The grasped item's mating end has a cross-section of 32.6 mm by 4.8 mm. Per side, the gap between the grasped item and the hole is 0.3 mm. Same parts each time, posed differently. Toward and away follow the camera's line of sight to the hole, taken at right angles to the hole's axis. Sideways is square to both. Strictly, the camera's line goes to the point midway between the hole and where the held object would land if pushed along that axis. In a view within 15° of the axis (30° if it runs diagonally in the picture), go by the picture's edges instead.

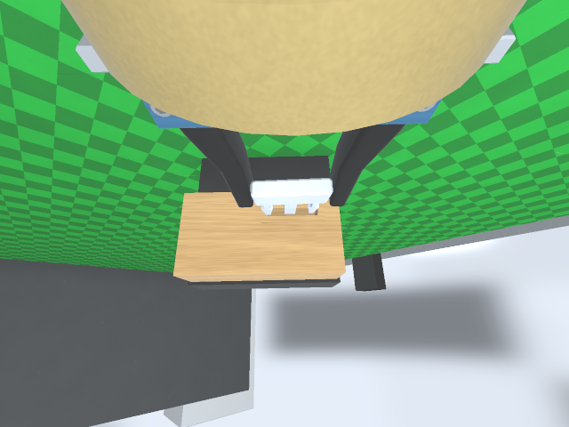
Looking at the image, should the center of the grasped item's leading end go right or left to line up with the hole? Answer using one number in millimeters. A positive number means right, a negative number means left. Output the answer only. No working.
1.7

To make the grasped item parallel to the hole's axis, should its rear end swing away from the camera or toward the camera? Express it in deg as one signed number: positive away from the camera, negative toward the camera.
9

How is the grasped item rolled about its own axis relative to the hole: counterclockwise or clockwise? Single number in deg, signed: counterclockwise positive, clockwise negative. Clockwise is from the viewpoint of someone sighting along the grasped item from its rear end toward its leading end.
1

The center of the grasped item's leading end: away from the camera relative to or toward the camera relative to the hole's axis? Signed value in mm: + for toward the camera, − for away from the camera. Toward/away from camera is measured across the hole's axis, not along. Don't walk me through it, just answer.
3.3

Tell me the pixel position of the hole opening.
(292, 211)

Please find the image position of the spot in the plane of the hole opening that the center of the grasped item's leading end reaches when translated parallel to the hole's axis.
(289, 216)

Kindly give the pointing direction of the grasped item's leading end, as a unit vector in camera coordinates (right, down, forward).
[0.00, 0.22, 0.98]

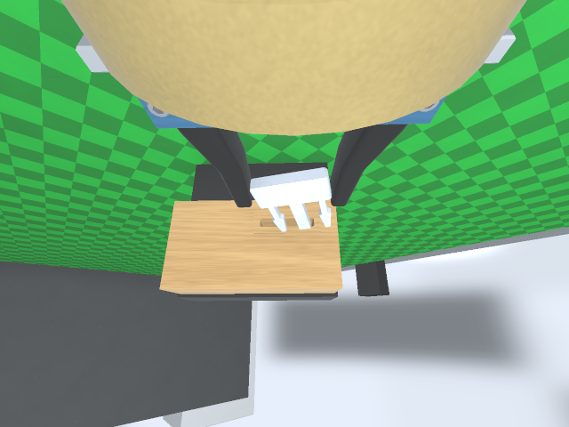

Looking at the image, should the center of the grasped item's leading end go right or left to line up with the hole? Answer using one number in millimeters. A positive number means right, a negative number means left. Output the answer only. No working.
-11.1

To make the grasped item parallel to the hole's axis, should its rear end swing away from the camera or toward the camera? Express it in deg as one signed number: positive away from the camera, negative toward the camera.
-9

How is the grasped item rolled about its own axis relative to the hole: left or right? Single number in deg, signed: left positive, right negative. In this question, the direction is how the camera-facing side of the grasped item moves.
0

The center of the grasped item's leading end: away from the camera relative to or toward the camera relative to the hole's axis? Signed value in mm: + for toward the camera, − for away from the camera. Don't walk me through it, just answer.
3.6

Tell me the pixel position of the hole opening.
(287, 222)

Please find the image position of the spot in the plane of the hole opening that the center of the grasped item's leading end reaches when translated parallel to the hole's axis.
(304, 228)

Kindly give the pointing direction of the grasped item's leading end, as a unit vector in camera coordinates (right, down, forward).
[0.25, 0.51, 0.82]

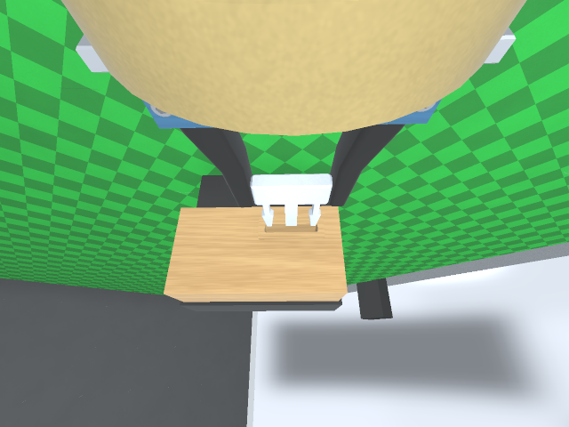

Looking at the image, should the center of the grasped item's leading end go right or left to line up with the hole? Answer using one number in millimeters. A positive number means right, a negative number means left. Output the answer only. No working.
0.0

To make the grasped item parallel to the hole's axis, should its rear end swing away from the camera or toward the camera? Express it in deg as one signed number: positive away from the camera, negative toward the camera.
0

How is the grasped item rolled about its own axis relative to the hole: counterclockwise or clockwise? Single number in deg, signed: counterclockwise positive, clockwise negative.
0

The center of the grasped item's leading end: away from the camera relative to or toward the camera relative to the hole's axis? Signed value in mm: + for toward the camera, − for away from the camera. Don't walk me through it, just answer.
0.0

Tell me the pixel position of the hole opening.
(291, 228)

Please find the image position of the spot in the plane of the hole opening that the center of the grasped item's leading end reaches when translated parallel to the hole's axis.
(291, 228)

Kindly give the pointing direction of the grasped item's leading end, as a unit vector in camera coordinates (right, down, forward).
[0.02, 0.45, 0.89]

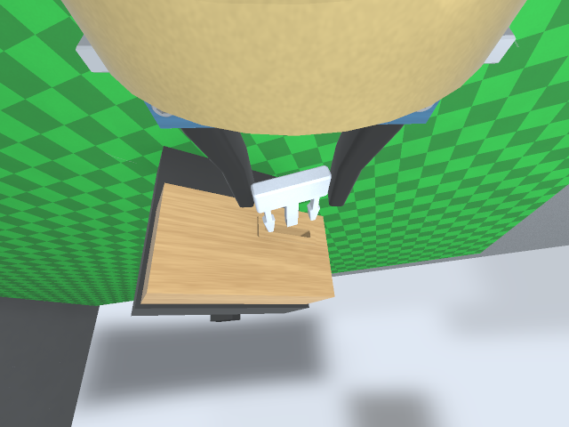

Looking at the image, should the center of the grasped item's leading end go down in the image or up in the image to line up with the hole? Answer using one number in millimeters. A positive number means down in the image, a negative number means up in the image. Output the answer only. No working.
3.0

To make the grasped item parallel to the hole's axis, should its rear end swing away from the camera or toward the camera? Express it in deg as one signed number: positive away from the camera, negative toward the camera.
26

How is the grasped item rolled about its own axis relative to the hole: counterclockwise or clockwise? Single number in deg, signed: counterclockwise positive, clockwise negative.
12

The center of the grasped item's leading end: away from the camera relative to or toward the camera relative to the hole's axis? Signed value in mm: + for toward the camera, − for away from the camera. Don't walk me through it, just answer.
1.2

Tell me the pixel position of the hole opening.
(288, 230)

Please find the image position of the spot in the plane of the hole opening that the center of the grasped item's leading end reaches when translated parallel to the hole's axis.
(284, 227)

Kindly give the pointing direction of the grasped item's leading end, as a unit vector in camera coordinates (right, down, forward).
[0.02, 0.45, 0.89]

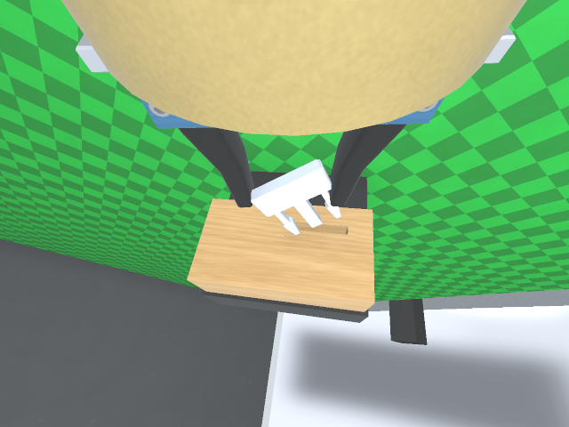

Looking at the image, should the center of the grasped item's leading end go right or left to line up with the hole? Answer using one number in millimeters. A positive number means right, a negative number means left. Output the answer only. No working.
1.9

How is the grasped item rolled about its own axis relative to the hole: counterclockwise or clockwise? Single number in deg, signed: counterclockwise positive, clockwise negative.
20

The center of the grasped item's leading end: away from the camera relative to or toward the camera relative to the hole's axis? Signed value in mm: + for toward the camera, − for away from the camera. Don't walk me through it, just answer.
-1.0

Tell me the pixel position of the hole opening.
(319, 228)

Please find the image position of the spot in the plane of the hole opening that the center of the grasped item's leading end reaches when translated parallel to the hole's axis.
(316, 226)

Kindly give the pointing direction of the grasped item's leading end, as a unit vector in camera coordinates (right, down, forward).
[0.43, 0.45, 0.78]

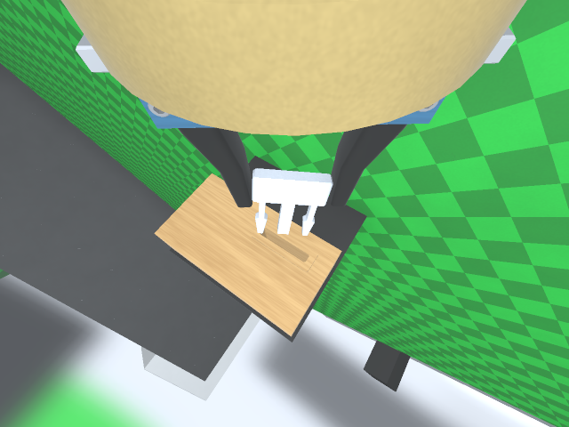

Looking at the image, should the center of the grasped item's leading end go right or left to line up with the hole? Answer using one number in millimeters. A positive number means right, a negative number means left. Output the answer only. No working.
0.3

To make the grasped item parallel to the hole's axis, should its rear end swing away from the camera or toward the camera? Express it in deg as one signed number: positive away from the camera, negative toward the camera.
-10

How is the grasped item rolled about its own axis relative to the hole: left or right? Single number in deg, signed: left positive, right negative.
-34

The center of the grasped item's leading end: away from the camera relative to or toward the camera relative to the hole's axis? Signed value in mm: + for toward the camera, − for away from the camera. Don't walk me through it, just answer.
-4.9

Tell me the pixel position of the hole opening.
(284, 244)

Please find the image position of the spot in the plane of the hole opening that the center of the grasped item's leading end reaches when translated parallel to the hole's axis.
(283, 236)

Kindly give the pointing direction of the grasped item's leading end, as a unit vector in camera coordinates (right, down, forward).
[-0.11, 0.61, 0.79]

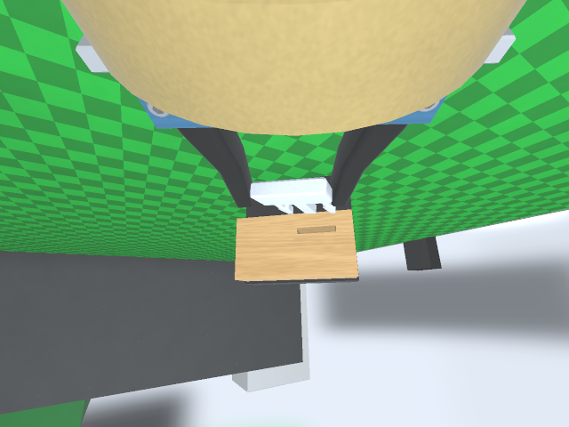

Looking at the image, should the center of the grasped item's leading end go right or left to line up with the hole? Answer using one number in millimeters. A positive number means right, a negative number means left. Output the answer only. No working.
-2.7

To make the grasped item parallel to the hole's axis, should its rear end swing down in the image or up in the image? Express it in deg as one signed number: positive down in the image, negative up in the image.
-4

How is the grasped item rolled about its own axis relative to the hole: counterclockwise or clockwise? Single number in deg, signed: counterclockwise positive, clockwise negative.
-6

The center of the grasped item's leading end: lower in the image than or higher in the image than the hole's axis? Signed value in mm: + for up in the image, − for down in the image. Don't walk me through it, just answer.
-4.0

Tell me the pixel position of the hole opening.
(316, 229)

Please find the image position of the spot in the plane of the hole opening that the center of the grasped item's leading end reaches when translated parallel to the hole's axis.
(319, 234)

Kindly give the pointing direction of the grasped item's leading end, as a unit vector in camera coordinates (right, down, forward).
[0.35, 0.21, 0.91]

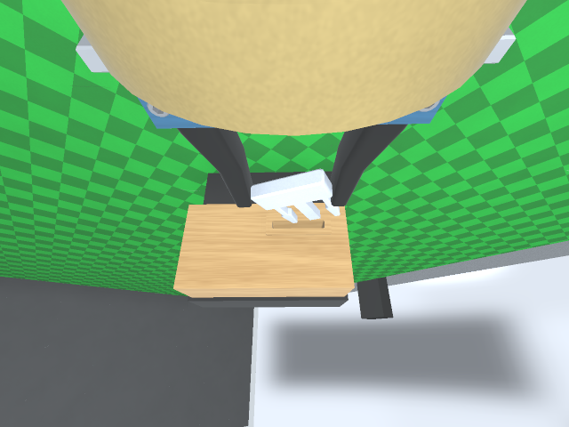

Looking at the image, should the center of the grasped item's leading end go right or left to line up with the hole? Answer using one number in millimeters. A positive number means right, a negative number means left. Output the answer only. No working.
-9.7

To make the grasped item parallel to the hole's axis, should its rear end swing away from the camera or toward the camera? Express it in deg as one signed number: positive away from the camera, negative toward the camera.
10

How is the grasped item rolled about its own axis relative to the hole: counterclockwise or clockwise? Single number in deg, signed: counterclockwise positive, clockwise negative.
0

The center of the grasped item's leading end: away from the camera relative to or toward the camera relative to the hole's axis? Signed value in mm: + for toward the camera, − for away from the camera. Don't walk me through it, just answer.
-1.5

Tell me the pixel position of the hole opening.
(298, 224)

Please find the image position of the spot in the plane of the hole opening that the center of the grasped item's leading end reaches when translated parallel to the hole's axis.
(313, 224)

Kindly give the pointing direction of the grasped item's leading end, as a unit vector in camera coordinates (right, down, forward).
[0.41, 0.32, 0.85]
